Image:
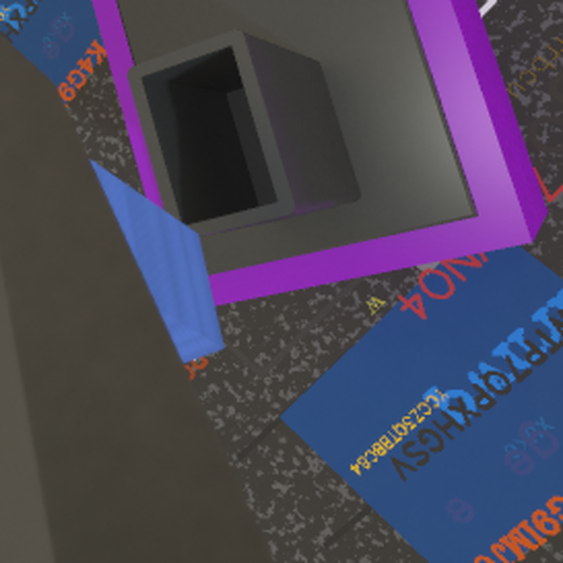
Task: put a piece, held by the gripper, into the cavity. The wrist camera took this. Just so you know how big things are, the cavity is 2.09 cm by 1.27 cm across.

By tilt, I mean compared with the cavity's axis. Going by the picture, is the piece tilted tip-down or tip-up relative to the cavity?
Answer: tip-down

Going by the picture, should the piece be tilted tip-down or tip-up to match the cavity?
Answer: tip-up

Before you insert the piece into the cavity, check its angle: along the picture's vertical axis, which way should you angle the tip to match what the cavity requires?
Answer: Up

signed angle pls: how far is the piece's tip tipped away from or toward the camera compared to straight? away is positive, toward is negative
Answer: -13°

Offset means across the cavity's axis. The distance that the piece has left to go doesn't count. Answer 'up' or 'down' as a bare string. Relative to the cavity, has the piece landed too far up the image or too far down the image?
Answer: down

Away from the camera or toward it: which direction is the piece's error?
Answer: Toward the camera.

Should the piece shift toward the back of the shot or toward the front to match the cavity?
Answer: Toward the back

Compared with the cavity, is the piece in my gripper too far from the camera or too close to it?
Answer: It's too close to the camera.

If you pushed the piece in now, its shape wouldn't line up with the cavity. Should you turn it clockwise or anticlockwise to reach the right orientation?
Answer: Turn it clockwise.

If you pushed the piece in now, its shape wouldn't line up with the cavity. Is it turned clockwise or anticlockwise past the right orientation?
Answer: It's turned anticlockwise past it.
